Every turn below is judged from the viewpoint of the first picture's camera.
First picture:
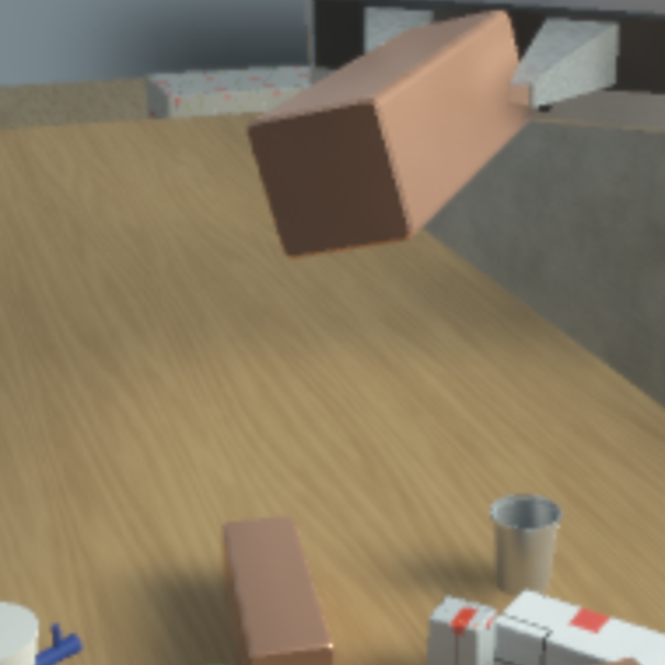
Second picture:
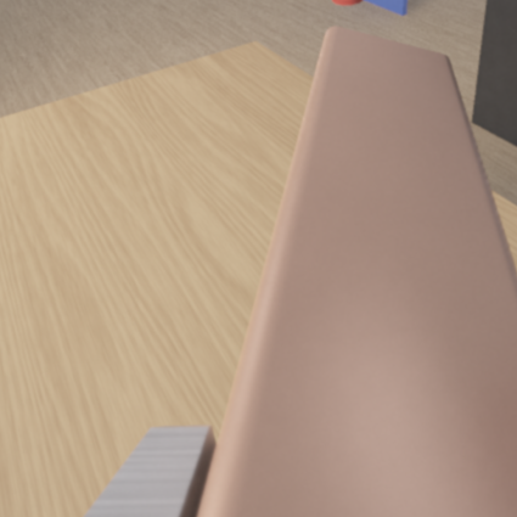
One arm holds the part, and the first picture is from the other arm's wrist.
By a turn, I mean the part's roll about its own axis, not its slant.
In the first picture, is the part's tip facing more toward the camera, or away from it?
toward
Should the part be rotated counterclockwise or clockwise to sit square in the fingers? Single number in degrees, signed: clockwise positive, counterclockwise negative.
+15
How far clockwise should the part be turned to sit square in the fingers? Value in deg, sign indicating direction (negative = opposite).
+15
